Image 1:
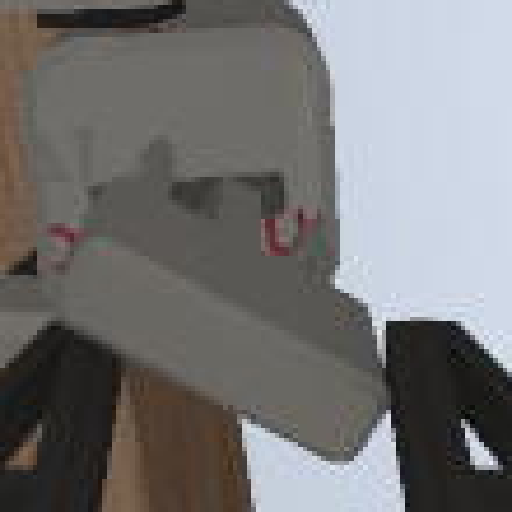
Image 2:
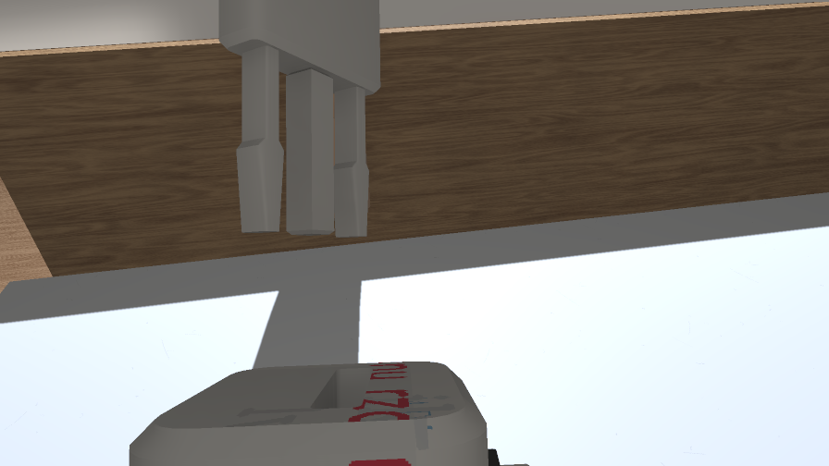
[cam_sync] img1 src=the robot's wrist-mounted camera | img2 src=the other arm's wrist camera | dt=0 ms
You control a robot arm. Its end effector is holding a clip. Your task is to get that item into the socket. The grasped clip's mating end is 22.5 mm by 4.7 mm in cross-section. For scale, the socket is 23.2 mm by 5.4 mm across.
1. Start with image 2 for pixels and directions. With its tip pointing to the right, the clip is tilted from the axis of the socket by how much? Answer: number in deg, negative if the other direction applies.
-1
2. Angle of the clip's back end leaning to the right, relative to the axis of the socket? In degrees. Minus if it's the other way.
1
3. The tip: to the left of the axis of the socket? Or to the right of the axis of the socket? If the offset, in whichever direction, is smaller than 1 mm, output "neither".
left
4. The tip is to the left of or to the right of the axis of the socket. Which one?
left
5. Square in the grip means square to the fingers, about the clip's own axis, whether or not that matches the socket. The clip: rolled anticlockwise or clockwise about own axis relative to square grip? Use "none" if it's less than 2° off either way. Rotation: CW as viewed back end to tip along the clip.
clockwise
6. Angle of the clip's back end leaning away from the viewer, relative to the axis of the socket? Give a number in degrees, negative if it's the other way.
-2
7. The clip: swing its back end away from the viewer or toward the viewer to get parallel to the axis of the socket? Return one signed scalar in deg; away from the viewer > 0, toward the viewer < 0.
2
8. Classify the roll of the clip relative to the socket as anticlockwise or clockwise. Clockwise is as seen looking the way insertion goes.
clockwise
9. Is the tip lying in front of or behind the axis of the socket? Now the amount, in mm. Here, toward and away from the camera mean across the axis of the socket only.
behind, 5.9 mm
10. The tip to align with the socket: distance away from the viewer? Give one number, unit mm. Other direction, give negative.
-5.9
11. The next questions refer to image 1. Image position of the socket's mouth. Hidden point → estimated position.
(188, 200)
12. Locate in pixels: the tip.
(230, 199)
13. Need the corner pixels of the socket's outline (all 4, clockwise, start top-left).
(89, 185), (284, 172), (286, 215), (94, 229)
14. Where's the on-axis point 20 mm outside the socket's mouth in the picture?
(184, 251)
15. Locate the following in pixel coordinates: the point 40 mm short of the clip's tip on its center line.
(222, 349)
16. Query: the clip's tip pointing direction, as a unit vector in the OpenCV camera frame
[0.00, -0.25, 0.97]
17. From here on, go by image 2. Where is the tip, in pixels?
(310, 234)
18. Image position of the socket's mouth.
(346, 384)
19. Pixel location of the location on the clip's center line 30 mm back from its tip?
(309, 24)
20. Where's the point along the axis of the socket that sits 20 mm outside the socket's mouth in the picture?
(343, 227)
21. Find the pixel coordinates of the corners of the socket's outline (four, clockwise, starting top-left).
(336, 369), (373, 367), (361, 407), (308, 409)
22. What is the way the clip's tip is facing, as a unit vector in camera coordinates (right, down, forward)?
[0.02, 1.00, -0.06]
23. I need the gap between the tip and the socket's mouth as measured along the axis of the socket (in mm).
19.6 mm
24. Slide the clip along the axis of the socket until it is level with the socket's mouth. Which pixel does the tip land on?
(313, 378)
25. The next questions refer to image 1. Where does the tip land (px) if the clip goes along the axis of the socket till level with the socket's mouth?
(229, 156)
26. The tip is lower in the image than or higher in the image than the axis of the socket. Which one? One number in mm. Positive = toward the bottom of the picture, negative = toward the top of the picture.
-5.5
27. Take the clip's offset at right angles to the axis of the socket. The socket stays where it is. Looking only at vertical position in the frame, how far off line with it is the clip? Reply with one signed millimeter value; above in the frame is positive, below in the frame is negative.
+5.5 mm
